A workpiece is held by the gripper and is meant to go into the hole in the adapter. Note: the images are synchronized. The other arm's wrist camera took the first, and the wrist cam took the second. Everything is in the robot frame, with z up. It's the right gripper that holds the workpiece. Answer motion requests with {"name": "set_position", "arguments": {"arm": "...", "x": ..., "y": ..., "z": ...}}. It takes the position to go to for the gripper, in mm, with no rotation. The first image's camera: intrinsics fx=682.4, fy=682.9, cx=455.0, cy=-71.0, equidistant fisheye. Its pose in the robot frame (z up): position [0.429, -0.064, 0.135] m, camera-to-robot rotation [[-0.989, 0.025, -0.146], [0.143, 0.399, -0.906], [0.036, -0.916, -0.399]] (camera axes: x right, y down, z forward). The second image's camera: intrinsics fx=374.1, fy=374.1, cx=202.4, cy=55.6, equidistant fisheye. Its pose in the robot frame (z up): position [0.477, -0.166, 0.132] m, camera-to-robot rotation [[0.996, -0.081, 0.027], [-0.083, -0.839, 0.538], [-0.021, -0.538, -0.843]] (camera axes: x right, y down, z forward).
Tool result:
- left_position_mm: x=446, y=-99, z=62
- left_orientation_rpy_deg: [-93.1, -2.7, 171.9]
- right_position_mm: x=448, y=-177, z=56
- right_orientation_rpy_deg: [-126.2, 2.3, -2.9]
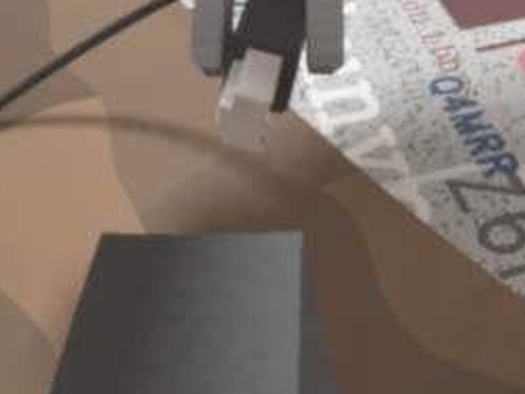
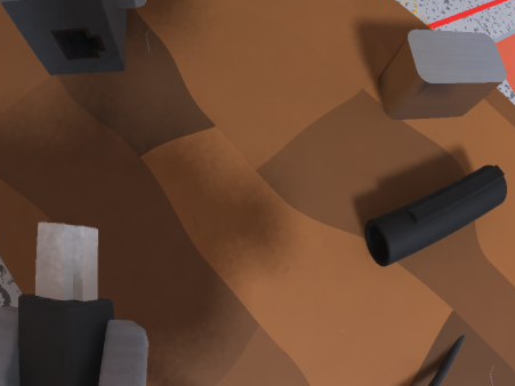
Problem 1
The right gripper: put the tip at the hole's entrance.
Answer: {"name": "set_position", "arguments": {"arm": "right", "x": 447, "y": -133, "z": 56}}
